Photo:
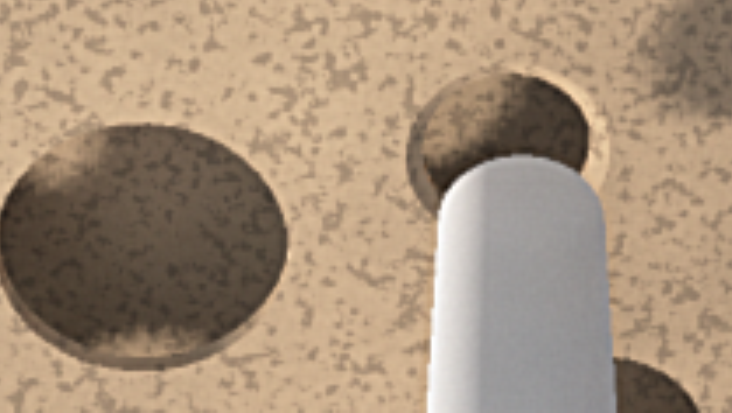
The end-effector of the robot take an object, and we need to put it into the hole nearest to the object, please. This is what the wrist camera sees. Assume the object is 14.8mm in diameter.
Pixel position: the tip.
(521, 223)
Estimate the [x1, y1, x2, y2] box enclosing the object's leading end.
[439, 156, 604, 289]
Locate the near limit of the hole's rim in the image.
(499, 80)
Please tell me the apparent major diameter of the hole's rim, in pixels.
171 px
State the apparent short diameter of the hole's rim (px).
147 px
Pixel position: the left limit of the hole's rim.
(423, 166)
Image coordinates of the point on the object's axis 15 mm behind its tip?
(521, 351)
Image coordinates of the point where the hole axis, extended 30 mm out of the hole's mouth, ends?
(533, 377)
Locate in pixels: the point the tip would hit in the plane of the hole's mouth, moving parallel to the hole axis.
(512, 146)
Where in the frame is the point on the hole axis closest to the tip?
(517, 233)
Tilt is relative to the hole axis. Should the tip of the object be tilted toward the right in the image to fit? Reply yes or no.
no
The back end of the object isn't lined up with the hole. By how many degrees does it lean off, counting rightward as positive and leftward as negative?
-5°
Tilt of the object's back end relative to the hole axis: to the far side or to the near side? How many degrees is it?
far side, 4 deg
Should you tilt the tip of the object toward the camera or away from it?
away
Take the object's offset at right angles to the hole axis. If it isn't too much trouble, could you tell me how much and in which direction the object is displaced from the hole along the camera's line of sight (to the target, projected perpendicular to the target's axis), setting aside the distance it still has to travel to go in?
1 mm toward the camera
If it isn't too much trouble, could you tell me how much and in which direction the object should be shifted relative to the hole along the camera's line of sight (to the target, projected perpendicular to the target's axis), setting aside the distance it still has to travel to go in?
1 mm away from the camera
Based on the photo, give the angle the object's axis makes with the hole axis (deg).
6 deg
